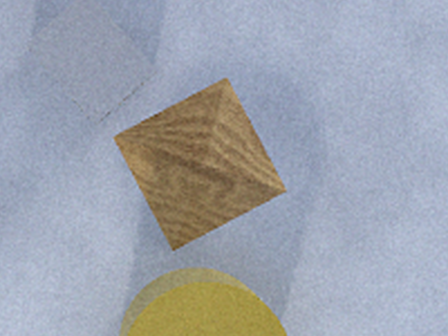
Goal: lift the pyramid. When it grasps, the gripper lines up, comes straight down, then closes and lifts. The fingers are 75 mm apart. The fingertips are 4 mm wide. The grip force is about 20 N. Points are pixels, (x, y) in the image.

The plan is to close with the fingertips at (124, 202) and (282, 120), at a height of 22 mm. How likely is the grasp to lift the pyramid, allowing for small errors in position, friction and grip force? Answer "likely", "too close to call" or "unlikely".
unlikely
